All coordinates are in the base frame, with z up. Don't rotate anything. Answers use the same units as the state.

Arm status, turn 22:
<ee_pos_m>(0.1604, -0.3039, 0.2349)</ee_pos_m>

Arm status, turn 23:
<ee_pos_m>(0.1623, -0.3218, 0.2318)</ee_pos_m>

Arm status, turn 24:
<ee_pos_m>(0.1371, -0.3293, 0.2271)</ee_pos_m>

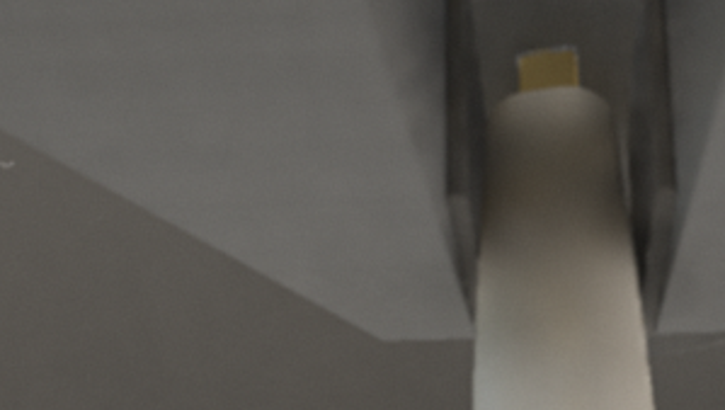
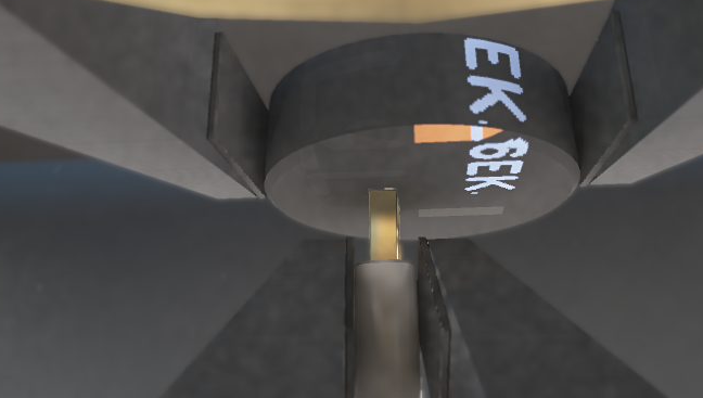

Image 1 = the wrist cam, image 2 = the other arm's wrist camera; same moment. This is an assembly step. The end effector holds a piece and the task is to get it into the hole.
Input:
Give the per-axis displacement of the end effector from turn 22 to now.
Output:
(-0.0233, -0.0254, -0.0078)
